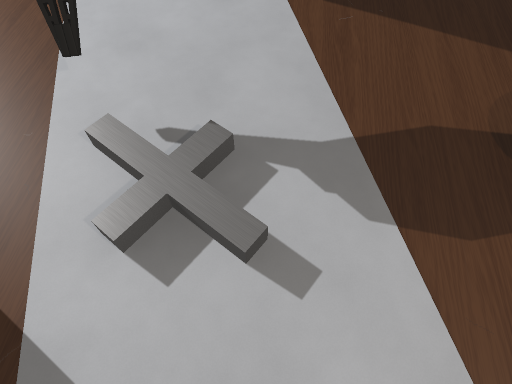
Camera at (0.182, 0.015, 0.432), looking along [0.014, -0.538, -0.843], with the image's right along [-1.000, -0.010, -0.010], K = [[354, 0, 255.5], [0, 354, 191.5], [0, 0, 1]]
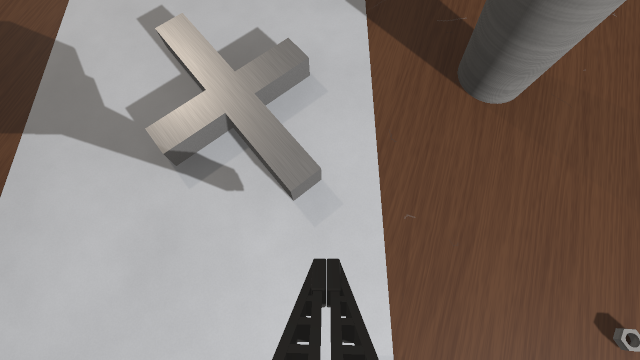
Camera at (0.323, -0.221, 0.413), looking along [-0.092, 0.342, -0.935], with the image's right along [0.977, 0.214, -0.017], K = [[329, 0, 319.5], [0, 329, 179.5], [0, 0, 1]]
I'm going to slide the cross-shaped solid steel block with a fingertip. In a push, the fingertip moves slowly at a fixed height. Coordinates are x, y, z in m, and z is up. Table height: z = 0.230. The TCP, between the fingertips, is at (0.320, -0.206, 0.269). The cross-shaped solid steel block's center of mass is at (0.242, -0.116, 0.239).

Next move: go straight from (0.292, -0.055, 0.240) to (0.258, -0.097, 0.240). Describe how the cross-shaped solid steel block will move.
It slides along with almost no turn.
